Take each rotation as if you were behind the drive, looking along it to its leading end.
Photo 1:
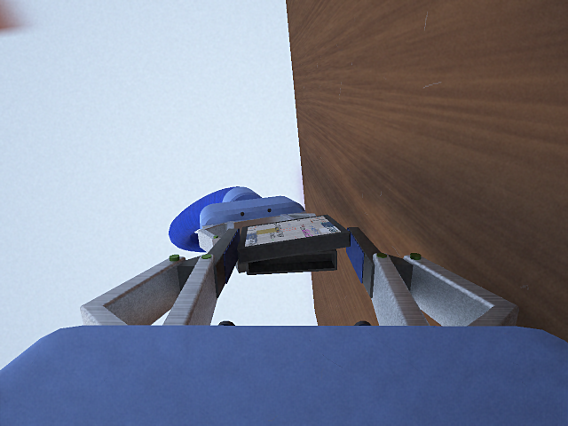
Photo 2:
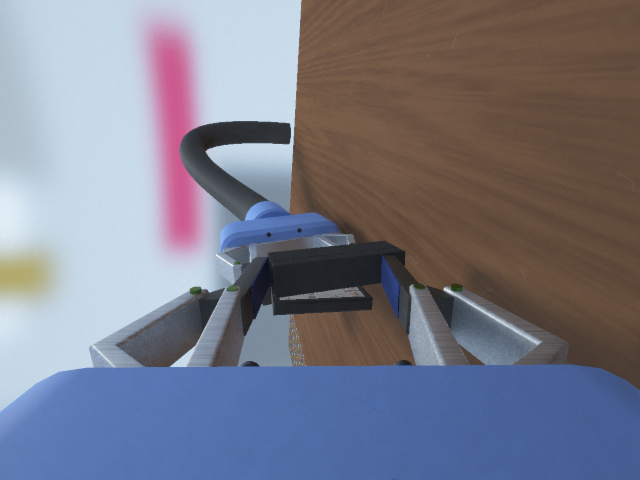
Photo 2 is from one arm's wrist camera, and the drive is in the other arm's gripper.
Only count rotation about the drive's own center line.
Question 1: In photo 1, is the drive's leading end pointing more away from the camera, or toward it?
Away

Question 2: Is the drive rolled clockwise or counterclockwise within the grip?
Counterclockwise
